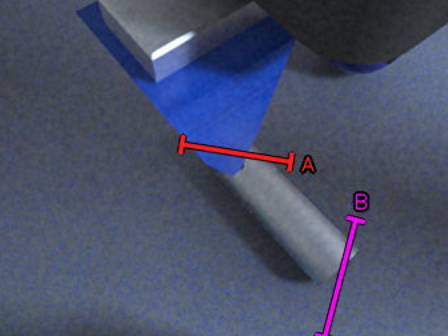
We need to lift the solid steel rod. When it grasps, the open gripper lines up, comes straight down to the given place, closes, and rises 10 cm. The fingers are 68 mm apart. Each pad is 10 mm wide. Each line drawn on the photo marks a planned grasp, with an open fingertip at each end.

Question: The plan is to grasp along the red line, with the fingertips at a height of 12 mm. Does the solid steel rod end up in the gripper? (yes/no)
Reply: no
